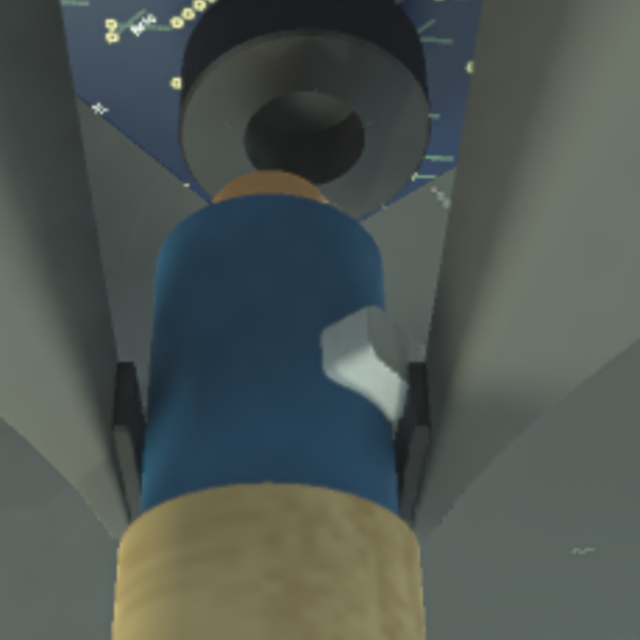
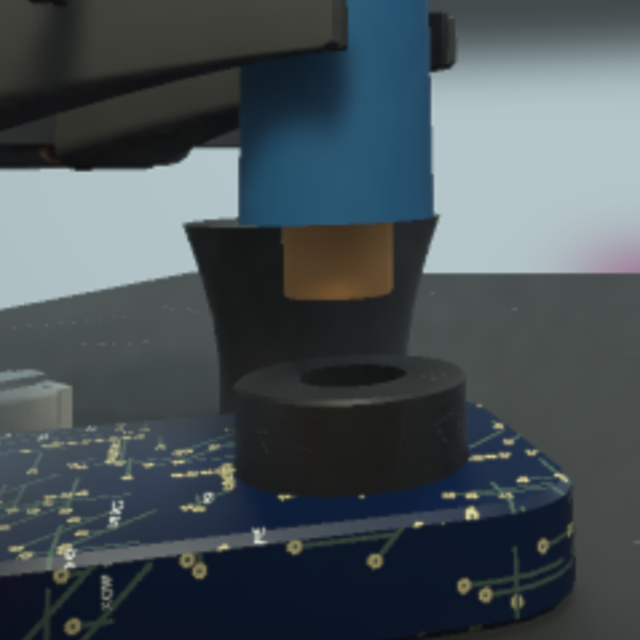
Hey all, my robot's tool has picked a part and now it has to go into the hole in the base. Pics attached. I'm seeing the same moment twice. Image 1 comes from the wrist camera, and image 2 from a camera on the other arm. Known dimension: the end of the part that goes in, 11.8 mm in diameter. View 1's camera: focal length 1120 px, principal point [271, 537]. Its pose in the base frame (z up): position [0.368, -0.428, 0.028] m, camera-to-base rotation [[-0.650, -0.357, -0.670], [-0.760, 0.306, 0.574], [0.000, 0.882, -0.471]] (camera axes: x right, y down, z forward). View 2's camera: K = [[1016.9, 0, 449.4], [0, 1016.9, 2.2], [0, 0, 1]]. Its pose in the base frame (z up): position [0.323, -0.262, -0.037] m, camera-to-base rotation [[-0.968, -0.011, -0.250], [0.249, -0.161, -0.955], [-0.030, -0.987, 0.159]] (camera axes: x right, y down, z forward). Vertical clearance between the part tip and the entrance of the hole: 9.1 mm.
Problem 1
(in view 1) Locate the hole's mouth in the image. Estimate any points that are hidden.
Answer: [304, 141]
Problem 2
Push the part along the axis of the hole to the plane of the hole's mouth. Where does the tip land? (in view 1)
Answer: [269, 146]
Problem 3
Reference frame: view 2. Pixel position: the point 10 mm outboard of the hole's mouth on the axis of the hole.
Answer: [350, 281]
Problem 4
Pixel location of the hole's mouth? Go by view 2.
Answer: [351, 375]
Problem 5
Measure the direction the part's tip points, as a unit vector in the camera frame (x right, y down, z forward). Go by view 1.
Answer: [0.00, -0.88, 0.47]
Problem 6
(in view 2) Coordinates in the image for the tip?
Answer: [338, 293]
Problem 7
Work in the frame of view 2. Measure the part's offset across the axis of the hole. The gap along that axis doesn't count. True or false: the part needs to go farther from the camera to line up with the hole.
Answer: True
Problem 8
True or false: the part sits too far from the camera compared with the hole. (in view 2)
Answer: False
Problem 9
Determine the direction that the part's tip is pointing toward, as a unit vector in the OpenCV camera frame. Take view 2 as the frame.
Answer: [0.03, 0.99, -0.16]
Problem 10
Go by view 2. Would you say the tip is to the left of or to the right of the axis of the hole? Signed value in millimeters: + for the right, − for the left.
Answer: -1.3
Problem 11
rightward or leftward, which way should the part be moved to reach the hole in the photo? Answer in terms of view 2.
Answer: rightward
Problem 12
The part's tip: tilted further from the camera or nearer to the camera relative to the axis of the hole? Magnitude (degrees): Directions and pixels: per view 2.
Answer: 0°
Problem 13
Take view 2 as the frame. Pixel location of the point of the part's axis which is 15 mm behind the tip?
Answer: [336, 152]
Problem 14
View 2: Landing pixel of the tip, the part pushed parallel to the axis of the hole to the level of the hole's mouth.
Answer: [339, 381]
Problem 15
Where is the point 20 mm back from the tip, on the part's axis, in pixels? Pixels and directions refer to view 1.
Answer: [269, 384]
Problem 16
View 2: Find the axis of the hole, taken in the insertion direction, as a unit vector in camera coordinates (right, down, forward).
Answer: [0.03, 0.99, -0.16]
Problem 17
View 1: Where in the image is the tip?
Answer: [269, 214]
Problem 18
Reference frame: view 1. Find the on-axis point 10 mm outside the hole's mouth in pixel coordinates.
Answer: [305, 216]
